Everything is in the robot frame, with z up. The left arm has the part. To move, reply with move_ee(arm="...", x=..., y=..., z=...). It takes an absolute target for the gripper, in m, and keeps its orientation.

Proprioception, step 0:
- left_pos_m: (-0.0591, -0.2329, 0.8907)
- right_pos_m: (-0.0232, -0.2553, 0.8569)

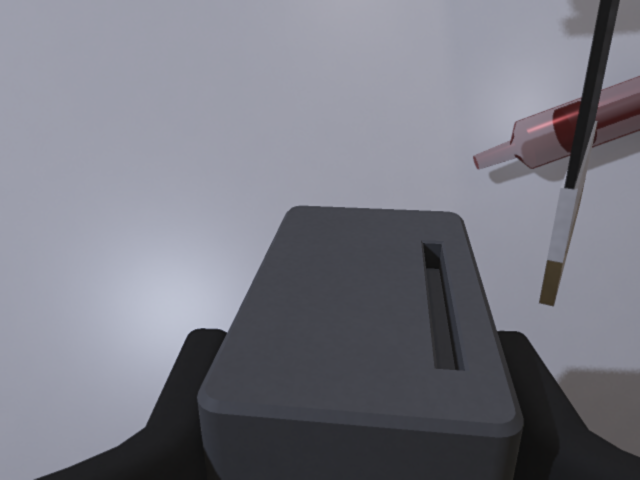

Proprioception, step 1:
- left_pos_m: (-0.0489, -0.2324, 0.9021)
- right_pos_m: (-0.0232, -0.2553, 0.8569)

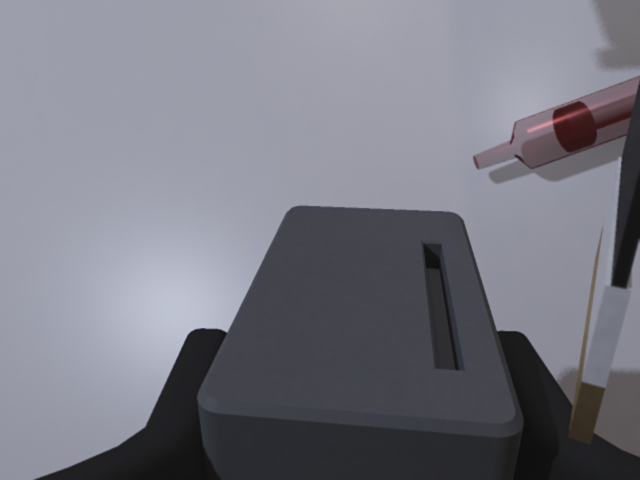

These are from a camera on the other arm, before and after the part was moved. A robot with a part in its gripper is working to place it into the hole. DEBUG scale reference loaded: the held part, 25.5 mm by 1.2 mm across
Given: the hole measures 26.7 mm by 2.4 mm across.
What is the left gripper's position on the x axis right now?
-0.0489 m
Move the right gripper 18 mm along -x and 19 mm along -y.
move_ee(arm="right", x=-0.0412, y=-0.2743, z=0.8569)
